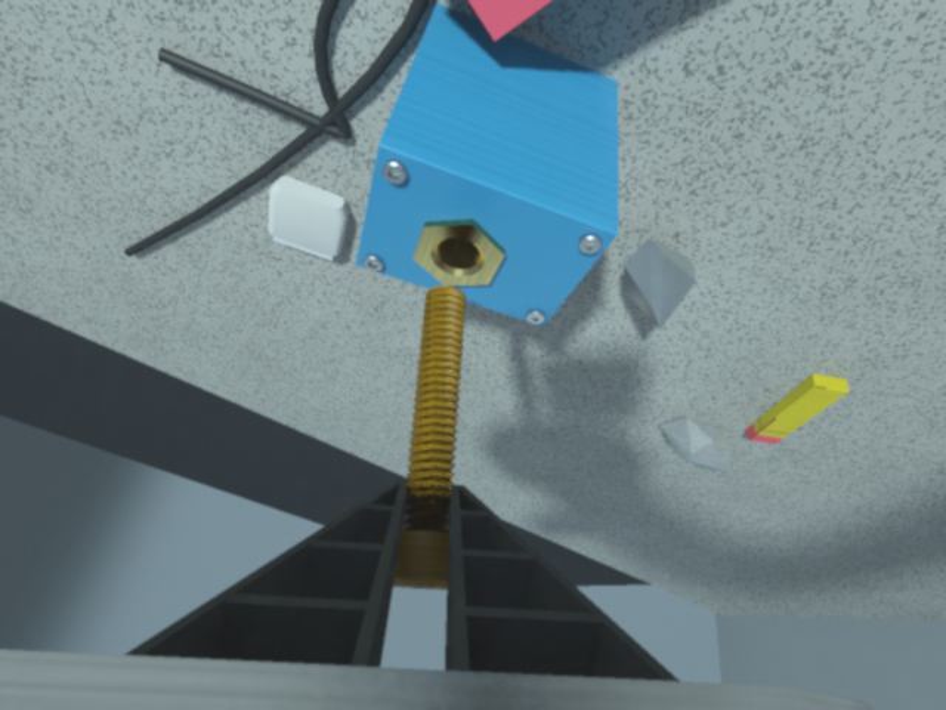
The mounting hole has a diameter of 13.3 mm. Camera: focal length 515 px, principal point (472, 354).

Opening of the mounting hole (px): (457, 257)
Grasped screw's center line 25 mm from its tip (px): (439, 375)
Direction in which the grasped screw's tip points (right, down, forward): [0.05, -0.90, 0.44]
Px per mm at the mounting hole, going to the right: 3.4
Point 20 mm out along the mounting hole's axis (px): (445, 310)
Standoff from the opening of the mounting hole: 13 mm
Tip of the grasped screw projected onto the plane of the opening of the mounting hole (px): (453, 263)
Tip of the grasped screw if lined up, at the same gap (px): (450, 290)
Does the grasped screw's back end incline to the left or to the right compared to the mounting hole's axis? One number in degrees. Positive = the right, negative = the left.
7
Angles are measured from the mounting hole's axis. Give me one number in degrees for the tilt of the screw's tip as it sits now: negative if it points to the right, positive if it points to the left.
+7°
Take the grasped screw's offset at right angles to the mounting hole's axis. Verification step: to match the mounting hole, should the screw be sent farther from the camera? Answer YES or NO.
NO
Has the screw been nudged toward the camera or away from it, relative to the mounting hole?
Away from it
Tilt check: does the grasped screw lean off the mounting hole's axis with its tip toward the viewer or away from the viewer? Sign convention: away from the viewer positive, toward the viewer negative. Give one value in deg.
-6
